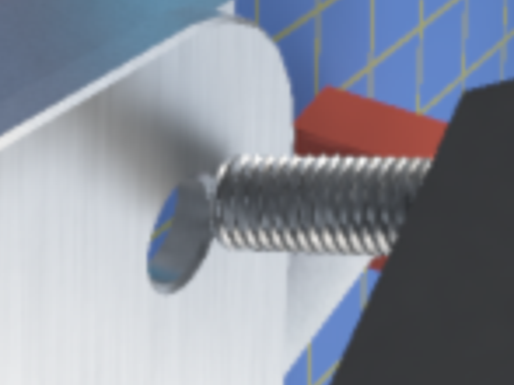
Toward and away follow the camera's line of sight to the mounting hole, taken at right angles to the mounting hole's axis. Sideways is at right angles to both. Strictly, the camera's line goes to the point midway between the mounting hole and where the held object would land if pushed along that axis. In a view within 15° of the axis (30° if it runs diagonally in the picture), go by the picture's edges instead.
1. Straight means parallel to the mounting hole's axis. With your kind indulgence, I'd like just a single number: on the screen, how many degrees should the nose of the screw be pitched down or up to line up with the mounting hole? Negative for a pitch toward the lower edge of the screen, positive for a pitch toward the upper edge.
+14.0°

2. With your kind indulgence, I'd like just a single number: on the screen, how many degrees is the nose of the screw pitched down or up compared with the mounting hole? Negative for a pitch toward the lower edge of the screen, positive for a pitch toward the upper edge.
-14.0°

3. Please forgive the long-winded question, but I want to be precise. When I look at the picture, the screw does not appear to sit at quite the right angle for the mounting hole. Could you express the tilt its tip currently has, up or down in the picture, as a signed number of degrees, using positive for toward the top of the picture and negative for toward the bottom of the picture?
-14.0°

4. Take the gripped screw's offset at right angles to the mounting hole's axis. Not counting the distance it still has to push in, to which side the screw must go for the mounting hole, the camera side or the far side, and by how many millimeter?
To the camera side, 3.0 mm.

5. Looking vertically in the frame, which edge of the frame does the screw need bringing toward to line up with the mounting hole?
The bottom edge

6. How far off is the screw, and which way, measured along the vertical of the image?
2.7 mm toward the top

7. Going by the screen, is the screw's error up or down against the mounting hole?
The error is up on the screen.
